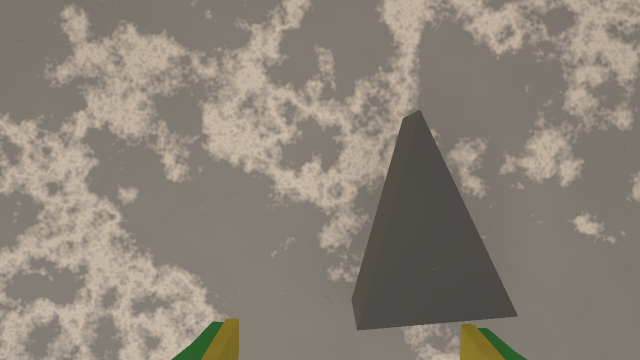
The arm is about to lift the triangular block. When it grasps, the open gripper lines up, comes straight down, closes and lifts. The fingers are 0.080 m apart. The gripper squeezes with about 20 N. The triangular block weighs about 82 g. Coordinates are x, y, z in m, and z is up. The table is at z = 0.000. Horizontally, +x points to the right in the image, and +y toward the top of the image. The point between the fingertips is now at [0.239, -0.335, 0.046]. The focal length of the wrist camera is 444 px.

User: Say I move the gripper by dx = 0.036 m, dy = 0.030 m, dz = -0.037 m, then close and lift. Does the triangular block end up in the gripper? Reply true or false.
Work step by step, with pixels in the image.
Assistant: Open fingertips: [336, 240] and [517, 244]
Their height above the table: 0.008 m
Way in: clear.
The fingers overlap it by 0.028 m from their tips.
Width at the pads: 0.048 m
Once gripped, the pads press on it about 20° from head-on.
Weight: about 82 g
Center of mass: [421, 243], 0.002 m horizontally from the middle of where it's gripped
The pads can hold that.
Answer: true
